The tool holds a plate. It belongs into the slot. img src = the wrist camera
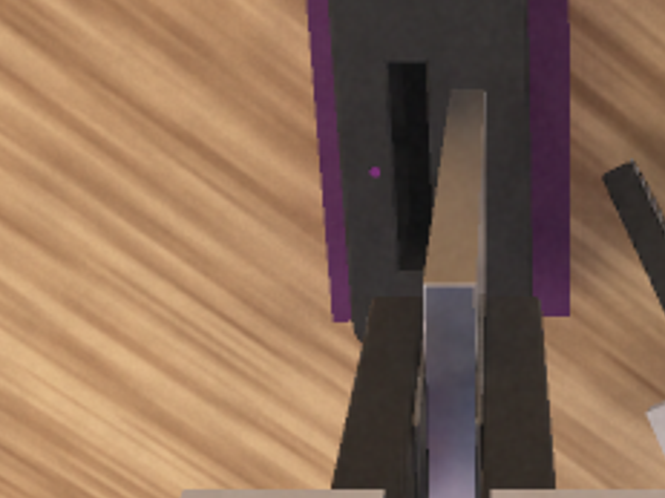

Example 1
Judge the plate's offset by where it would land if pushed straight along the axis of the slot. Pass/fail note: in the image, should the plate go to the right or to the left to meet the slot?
To the left
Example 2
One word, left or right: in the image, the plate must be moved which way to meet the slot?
left
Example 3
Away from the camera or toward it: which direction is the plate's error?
Toward the camera.
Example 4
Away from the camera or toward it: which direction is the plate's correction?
Away from the camera.
